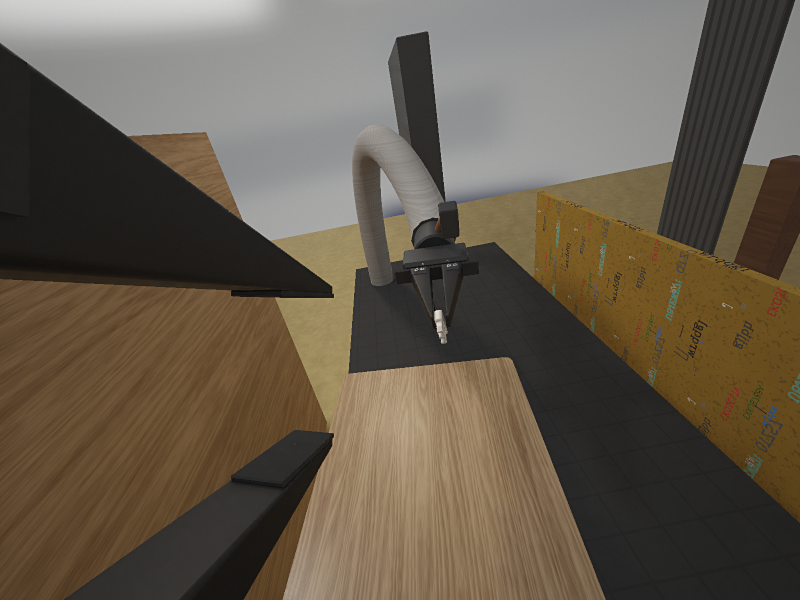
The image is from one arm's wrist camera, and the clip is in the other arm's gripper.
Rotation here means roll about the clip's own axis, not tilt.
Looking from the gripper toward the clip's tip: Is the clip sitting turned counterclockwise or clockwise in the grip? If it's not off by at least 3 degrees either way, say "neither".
clockwise
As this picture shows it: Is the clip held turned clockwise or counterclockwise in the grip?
counterclockwise
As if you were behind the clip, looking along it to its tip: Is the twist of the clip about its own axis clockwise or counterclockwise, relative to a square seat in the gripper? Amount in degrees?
clockwise, 10 degrees
